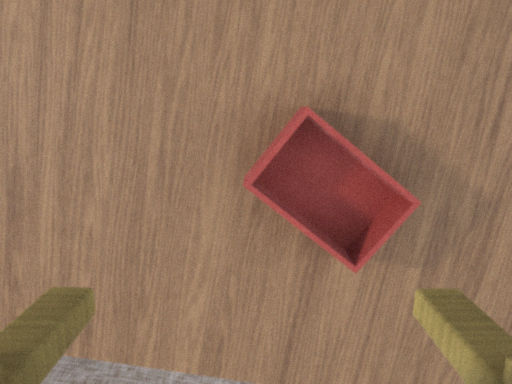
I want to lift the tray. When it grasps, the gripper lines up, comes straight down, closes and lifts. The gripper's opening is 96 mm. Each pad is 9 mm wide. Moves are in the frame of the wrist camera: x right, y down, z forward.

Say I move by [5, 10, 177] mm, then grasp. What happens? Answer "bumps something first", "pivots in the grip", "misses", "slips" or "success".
bumps something first

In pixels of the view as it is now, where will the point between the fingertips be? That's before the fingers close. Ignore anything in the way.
[261, 248]

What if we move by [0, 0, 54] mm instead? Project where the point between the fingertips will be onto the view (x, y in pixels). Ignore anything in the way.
[255, 266]

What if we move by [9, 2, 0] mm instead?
[285, 309]

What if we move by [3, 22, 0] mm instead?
[265, 374]
